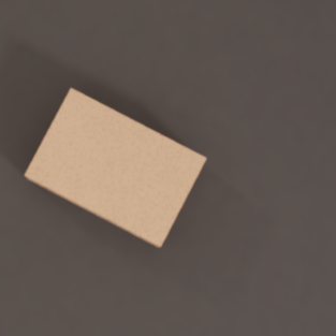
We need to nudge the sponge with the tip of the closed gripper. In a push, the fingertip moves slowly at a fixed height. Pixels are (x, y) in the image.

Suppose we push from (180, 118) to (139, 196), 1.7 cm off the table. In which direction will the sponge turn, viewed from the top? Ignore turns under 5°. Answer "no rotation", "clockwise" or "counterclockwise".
clockwise
